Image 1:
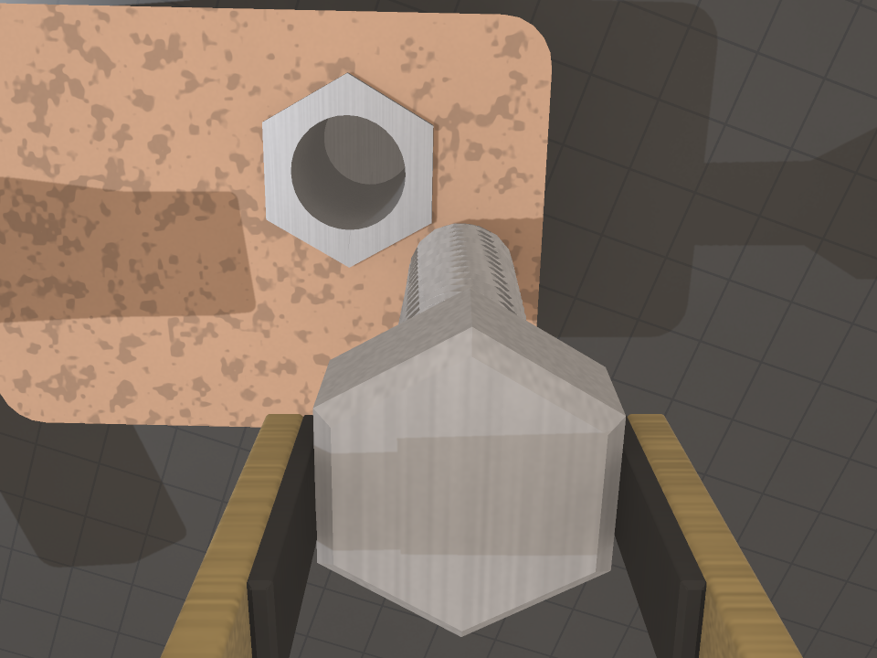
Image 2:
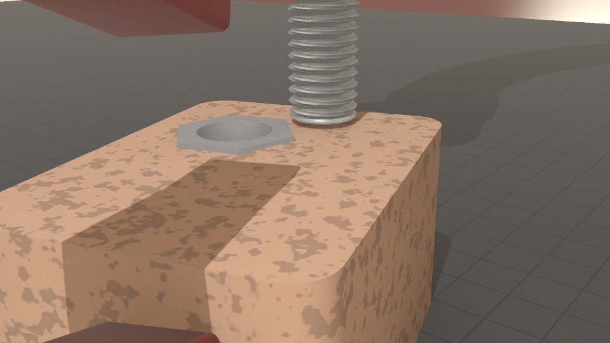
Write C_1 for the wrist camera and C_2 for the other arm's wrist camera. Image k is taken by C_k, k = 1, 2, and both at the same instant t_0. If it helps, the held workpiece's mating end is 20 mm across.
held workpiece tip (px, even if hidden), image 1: [460, 273]
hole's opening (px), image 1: [348, 173]
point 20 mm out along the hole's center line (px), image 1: [335, 194]
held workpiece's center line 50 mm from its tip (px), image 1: [463, 375]
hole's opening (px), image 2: [234, 130]
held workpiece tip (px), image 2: [323, 116]
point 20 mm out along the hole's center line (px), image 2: [230, 56]
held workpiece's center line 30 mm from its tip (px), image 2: [323, 10]
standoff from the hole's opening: 0.3 mm
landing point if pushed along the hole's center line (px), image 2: [323, 117]
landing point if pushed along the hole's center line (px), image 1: [460, 272]
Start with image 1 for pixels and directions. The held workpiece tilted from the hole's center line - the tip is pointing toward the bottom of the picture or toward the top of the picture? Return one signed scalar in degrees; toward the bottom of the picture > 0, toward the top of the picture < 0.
-1
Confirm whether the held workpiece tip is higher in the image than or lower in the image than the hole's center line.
lower
